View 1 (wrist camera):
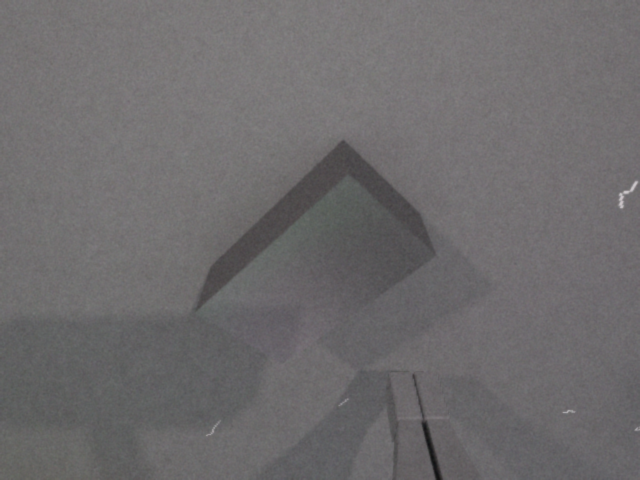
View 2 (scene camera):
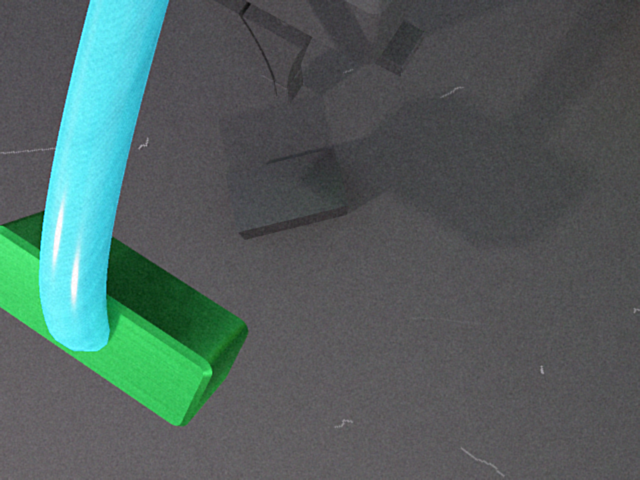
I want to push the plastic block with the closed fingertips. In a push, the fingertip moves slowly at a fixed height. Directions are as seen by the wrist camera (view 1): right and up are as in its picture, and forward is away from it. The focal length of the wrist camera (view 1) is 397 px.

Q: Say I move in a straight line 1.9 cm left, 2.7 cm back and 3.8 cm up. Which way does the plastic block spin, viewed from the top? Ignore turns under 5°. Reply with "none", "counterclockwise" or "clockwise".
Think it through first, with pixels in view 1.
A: The push goes from (410, 384) to (359, 267).
In view 1, it goes mostly up.
The center of mass is at (310, 261). Projected to the push's height, it's at (309, 272).
The push's line passes right of the center of mass.
Pushing up, right of the center of mass, turns it counterclockwise.
Answer: counterclockwise

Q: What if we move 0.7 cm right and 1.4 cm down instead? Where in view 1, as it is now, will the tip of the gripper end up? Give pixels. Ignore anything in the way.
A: (431, 429)

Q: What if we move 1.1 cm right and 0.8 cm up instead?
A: (445, 358)

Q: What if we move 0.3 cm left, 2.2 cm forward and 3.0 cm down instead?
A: (389, 442)
